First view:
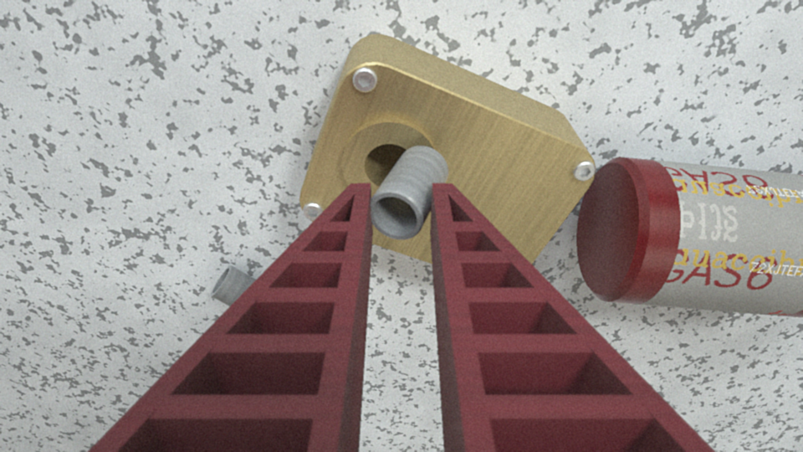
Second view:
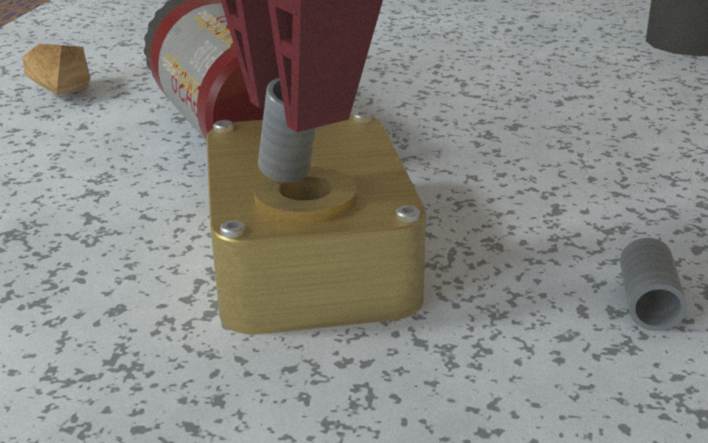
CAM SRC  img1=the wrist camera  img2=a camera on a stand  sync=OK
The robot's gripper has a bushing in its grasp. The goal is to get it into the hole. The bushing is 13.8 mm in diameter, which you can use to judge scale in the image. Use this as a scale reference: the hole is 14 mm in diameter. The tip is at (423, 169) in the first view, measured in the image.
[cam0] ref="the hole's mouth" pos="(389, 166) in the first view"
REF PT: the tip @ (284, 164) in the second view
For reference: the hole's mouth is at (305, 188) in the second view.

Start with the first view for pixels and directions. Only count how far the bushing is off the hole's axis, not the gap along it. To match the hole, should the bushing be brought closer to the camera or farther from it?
Farther
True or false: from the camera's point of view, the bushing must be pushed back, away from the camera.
True
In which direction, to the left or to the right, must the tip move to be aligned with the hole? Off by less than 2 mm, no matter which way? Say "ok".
Left
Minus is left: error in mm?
9.3 mm
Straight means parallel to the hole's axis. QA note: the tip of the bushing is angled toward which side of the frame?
Right
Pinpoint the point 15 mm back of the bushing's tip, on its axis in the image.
(406, 197)
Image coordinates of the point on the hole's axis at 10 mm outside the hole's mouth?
(388, 185)
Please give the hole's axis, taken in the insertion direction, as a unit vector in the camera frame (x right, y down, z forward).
[0.00, -0.58, 0.82]
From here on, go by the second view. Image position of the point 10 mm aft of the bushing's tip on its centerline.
(288, 135)
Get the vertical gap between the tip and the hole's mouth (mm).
3.4
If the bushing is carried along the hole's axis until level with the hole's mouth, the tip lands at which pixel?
(284, 176)
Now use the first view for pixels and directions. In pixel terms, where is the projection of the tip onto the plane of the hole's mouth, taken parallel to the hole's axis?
(423, 163)
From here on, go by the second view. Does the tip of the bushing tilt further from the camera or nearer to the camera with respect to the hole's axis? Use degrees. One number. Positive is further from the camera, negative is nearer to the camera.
+16.3
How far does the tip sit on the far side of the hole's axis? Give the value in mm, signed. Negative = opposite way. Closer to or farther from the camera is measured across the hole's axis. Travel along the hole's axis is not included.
+7.6
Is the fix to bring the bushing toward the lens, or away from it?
Toward the lens, 7.6 mm.
